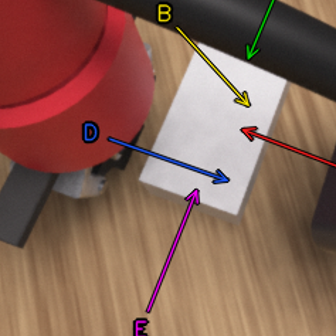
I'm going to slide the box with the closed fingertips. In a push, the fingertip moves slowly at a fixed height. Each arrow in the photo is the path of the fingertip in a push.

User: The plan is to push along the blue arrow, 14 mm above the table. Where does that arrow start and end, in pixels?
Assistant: From (109, 138) to (226, 180)

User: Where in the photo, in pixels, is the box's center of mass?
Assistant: (223, 124)

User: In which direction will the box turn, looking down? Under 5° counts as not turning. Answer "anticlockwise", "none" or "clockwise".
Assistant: anticlockwise
